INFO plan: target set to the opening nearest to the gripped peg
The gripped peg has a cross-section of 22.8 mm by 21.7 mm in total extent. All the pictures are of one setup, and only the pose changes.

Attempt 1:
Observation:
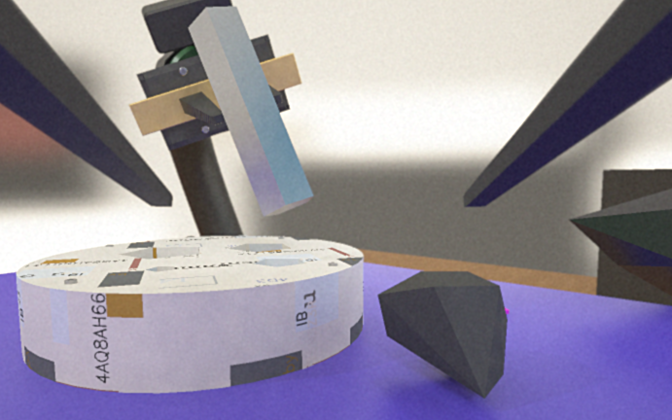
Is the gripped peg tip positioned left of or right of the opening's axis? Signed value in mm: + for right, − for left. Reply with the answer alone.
4.6
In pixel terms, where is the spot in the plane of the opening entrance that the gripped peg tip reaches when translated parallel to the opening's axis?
(290,261)
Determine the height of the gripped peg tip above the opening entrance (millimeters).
23.7 mm

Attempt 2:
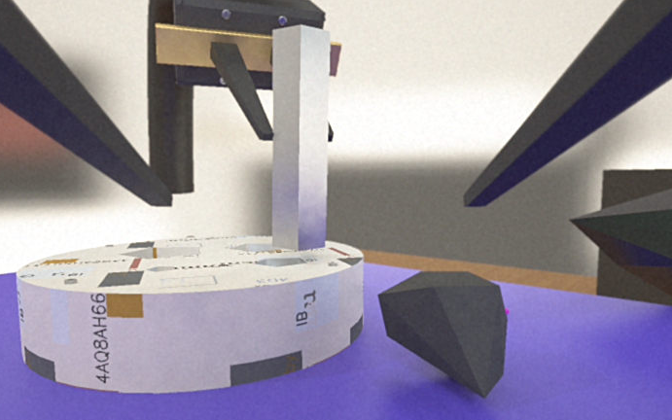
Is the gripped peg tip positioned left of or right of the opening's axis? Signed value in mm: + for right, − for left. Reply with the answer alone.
8.5
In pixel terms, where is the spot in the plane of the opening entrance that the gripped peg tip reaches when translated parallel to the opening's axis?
(299,260)
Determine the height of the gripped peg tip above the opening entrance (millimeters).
6.8 mm

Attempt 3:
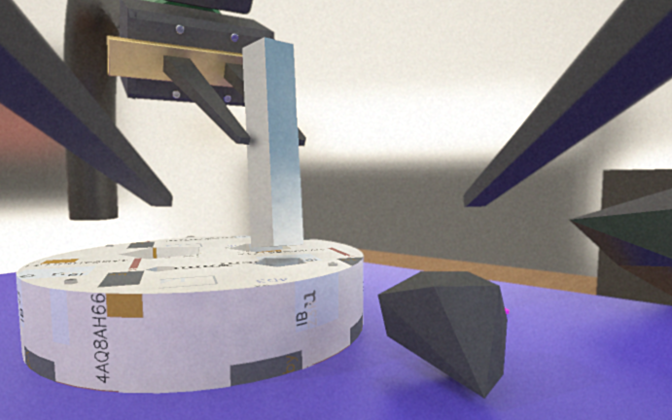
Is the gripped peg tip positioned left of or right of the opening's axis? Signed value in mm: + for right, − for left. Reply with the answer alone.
-0.5
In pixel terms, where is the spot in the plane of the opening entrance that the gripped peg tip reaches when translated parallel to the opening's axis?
(278,260)
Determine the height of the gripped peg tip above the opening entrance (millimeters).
6.5 mm

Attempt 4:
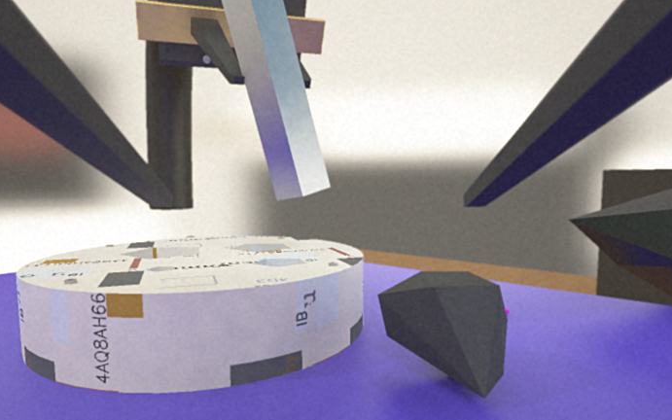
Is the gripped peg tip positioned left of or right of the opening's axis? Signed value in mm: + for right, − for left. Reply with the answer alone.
10.6
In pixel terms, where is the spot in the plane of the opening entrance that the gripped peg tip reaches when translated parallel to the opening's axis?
(304,262)
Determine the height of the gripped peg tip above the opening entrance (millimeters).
29.8 mm

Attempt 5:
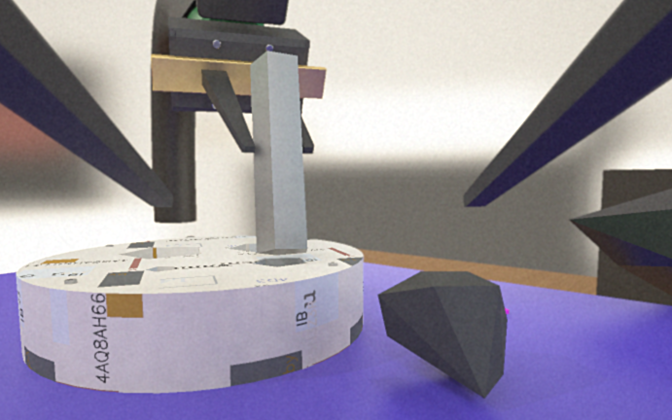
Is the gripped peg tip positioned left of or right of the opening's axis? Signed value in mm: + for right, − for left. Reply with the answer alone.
2.0
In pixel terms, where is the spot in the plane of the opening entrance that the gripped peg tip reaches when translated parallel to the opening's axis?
(284,261)
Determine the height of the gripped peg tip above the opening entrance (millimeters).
4.3 mm

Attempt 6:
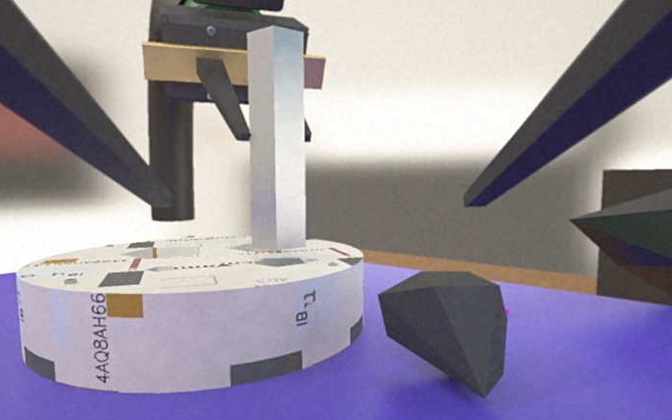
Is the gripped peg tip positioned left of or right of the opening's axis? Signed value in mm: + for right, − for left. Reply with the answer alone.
0.0
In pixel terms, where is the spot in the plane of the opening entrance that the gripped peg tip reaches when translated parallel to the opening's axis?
(279,261)
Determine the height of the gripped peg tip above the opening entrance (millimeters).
6.8 mm

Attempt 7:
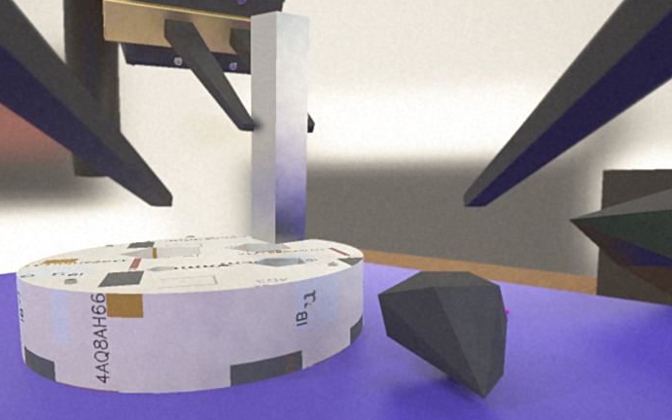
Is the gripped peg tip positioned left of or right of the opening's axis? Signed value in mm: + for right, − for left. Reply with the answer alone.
-0.1
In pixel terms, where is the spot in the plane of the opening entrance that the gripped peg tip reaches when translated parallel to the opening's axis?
(279,261)
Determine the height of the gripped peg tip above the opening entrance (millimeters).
10.5 mm
